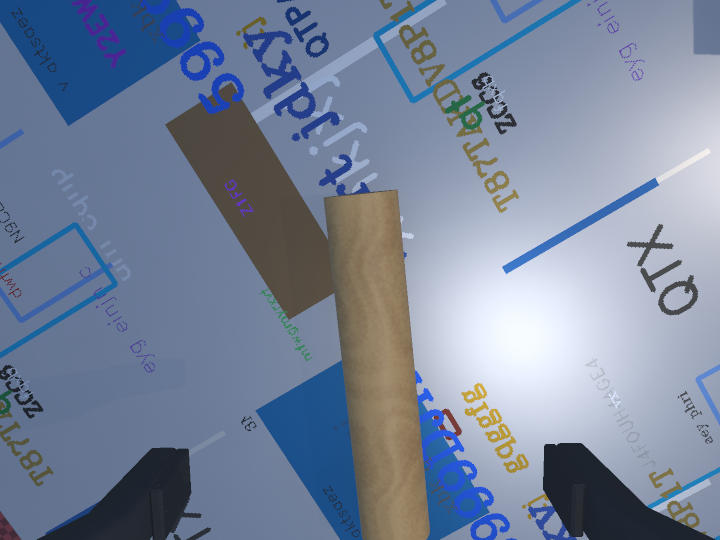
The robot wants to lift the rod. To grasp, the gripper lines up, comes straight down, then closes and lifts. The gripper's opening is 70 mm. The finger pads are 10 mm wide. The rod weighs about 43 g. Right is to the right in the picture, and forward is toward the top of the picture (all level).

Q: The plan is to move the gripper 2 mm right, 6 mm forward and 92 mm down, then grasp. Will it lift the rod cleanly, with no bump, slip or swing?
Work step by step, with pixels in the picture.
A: Open fingertips: (270, 329) and (469, 326)
Their height above the table: 22 mm
Way in: clear.
The fingers overlap it by 5 mm from their tips.
They meet a corner or a slope.
That's too steep for friction to hold.
Answer: No

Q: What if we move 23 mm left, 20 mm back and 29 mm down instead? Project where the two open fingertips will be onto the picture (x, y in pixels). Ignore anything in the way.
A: (138, 486) and (414, 483)

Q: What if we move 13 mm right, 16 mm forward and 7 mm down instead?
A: (260, 381) and (600, 377)
